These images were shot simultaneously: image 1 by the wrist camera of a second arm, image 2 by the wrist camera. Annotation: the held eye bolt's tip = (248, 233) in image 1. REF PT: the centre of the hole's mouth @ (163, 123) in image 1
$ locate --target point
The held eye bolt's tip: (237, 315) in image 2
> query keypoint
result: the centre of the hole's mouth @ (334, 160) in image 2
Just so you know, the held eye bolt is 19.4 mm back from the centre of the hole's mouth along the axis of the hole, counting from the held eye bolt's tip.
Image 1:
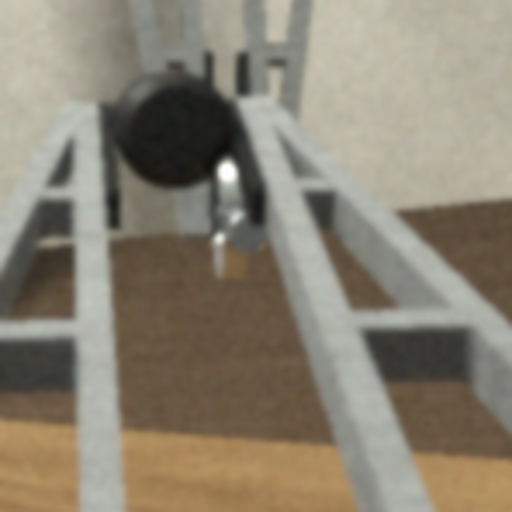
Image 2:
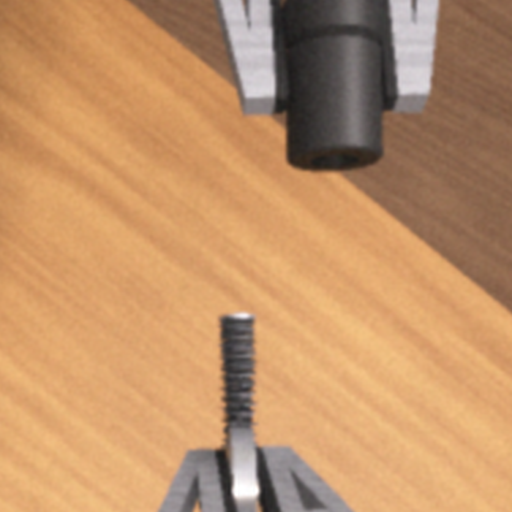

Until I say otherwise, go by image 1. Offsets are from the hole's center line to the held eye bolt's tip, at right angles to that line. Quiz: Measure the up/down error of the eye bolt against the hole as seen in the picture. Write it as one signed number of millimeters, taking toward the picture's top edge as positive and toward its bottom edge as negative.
-16 mm

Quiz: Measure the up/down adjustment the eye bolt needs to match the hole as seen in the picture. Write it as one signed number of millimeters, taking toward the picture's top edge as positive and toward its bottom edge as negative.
+16 mm
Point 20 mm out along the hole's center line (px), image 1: (155, 119)
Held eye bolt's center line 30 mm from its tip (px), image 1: (227, 213)
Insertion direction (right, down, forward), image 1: [-0.03, 0.04, -1.00]
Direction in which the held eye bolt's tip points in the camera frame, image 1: [-0.03, 0.04, -1.00]
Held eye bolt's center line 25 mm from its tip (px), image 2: (240, 478)
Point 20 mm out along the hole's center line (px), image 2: (337, 304)
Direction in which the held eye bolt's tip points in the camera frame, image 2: [-0.02, -1.00, 0.02]
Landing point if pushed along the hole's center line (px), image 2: (234, 189)
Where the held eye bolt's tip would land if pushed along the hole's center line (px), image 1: (266, 249)

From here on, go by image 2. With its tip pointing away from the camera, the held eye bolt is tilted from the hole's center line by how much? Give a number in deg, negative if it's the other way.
0

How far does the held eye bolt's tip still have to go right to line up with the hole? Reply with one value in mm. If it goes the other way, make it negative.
14
